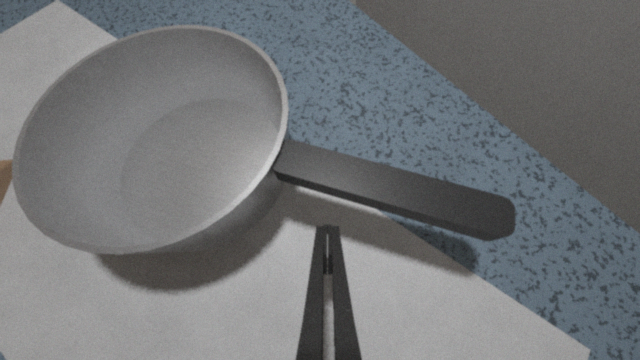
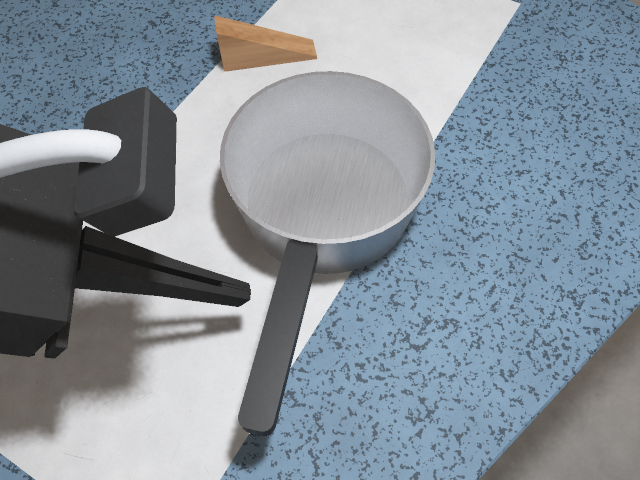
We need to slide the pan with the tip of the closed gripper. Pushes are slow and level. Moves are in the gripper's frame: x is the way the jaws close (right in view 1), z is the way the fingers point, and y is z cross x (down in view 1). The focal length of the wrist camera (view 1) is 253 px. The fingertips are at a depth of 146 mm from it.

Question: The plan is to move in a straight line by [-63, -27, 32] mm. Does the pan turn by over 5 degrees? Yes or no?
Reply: No

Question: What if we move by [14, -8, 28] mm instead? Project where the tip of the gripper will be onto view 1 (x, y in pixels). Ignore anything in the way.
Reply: [348, 197]

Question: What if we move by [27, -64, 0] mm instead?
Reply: [384, 123]

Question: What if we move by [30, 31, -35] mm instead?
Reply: [388, 328]

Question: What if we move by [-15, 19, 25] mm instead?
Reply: [305, 232]
